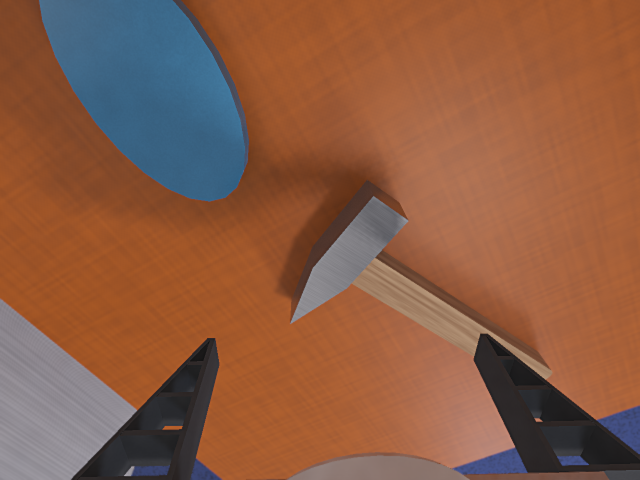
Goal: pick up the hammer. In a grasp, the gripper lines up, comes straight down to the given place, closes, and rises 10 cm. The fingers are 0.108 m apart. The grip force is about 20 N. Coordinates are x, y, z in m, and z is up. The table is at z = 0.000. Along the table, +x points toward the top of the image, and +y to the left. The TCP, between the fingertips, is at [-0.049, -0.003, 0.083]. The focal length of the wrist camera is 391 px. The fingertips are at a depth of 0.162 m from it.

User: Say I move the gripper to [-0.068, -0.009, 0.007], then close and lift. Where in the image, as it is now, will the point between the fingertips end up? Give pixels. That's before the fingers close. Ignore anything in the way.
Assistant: [345, 280]

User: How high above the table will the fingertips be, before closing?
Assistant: 0.007 m

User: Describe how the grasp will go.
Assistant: A finger hits the hammer on the way in.
